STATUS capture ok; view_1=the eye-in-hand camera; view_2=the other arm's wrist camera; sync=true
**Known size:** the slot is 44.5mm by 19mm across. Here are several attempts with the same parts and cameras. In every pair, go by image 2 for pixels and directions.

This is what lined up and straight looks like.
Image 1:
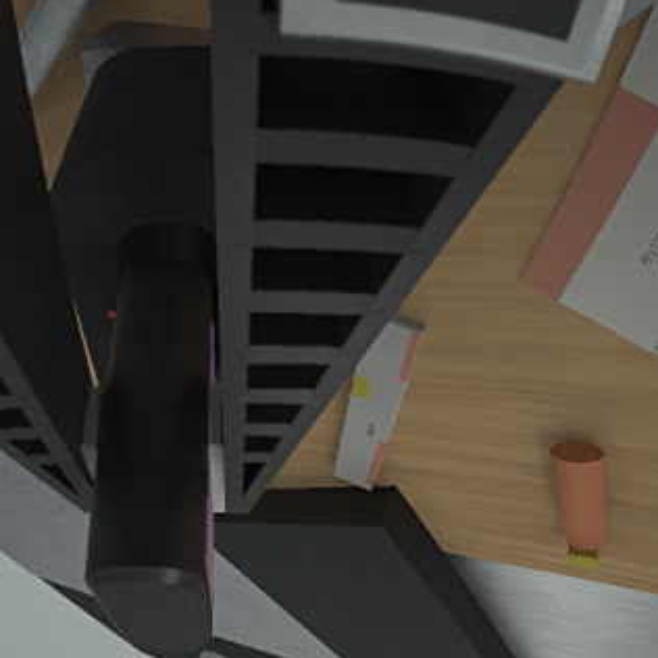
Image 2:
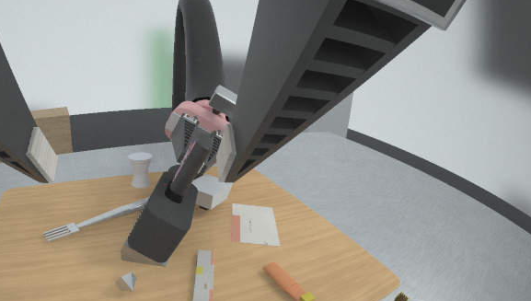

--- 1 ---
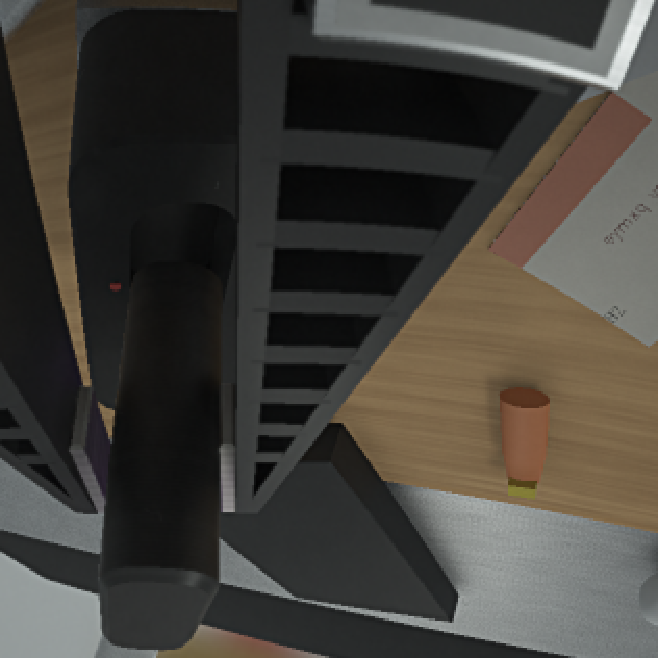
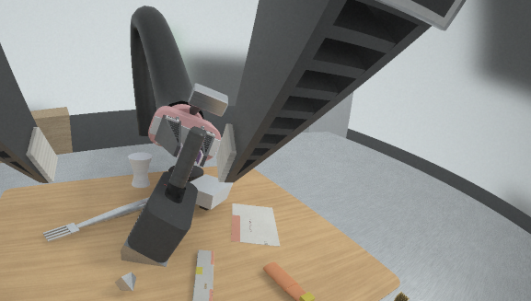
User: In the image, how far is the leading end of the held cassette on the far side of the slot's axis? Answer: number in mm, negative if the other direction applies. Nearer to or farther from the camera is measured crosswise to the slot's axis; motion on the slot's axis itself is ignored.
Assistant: -2
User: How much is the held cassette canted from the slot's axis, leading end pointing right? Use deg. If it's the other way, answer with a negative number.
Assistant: 8.0
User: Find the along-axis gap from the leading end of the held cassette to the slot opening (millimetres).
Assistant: 11 mm
